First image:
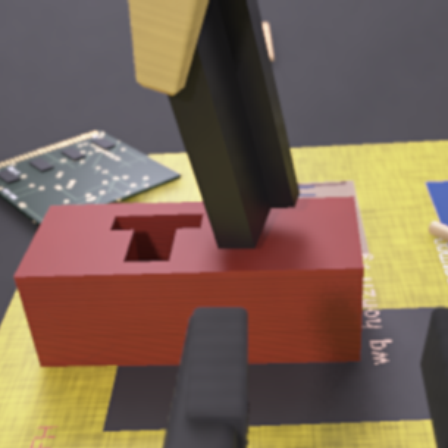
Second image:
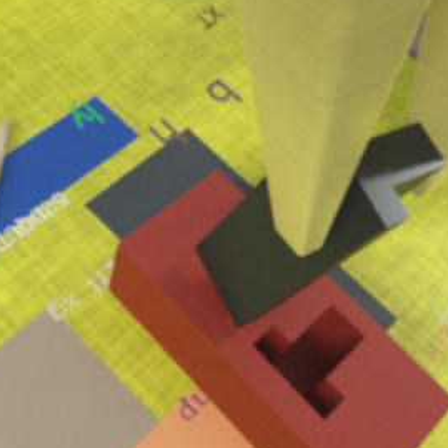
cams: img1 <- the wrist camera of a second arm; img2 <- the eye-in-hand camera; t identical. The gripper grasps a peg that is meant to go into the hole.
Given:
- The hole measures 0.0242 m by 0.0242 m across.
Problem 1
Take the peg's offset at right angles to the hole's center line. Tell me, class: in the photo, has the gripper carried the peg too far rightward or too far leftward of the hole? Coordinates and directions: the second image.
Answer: It has carried it too far leftward.

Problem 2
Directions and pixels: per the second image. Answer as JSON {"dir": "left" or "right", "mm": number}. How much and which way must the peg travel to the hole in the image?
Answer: {"dir": "right", "mm": 17.7}

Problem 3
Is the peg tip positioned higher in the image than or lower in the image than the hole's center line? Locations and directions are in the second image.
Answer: Higher

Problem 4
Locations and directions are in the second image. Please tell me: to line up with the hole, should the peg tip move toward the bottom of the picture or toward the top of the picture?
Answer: Down

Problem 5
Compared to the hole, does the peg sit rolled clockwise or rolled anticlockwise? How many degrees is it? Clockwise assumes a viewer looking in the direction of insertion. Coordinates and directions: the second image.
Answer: 14° clockwise

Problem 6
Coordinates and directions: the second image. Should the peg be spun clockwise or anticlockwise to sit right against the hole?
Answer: anticlockwise

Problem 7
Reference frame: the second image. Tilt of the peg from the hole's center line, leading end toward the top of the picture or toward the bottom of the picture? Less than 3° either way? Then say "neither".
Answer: neither

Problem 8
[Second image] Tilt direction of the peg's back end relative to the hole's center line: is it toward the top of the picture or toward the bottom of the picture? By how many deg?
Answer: 2° down

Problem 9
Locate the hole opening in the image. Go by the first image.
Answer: (153, 237)

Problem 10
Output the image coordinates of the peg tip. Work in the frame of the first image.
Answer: (248, 220)

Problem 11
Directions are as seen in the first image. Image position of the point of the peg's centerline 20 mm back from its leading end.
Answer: (228, 152)

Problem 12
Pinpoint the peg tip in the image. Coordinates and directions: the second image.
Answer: (250, 272)

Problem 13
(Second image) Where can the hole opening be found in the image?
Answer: (319, 350)

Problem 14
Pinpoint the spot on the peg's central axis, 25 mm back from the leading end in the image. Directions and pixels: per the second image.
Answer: (301, 232)

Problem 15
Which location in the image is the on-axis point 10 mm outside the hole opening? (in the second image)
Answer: (333, 336)

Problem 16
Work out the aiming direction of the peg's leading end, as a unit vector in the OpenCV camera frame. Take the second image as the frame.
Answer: [-0.38, 0.42, 0.82]

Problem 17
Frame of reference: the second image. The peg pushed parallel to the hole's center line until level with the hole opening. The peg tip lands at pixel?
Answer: (246, 279)

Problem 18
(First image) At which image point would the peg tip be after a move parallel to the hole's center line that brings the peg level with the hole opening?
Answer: (249, 233)

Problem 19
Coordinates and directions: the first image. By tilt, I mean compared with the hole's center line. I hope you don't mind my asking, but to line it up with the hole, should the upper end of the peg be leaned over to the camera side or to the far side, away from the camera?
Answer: Far side

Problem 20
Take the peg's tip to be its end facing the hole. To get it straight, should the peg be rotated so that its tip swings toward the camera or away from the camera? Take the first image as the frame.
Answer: Toward the camera
